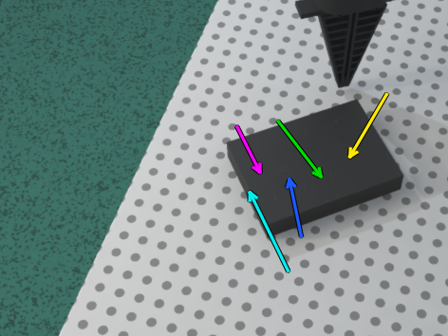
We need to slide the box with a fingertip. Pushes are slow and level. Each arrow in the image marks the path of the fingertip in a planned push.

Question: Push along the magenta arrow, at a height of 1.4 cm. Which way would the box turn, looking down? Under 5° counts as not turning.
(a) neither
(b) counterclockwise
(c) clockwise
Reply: b
